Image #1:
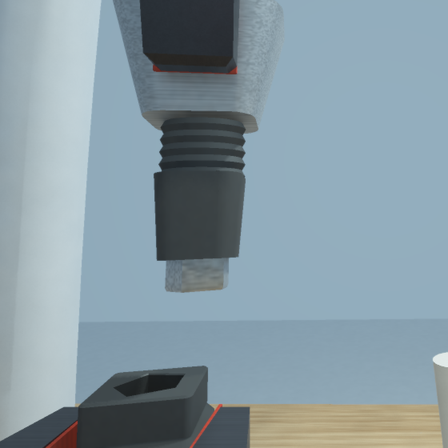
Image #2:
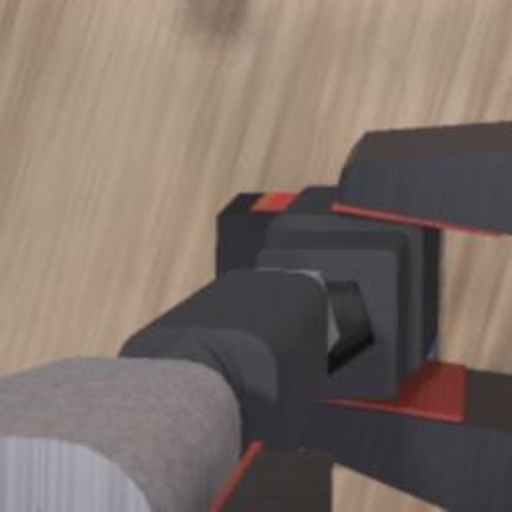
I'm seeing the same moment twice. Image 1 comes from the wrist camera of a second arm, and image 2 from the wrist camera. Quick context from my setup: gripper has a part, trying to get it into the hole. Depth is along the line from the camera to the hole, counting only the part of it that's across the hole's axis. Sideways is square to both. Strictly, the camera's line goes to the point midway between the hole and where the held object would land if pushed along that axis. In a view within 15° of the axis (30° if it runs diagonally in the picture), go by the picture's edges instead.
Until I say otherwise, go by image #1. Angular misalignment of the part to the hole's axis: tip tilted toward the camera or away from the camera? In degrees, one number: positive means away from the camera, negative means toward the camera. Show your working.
If it were straight, the part would be seen about 82° from end-on
It's seen about 86° from end-on
Its rear end leans 86 - 82 = 4° away from the camera, so its tip points toward the camera
Answer: -4
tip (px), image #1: [198, 289]
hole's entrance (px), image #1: [150, 383]
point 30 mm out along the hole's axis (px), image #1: [155, 230]
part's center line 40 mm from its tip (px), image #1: [204, 102]
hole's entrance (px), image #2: [324, 326]
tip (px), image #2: [288, 314]
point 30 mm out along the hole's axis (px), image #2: [243, 451]
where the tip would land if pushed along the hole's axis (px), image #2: [331, 256]
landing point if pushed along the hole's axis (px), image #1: [196, 380]
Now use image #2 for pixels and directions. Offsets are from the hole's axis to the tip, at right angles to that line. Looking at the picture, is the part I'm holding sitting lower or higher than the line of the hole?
higher
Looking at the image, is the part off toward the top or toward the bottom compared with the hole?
It's off toward the top of the image.
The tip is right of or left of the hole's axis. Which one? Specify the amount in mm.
right, 0.7 mm
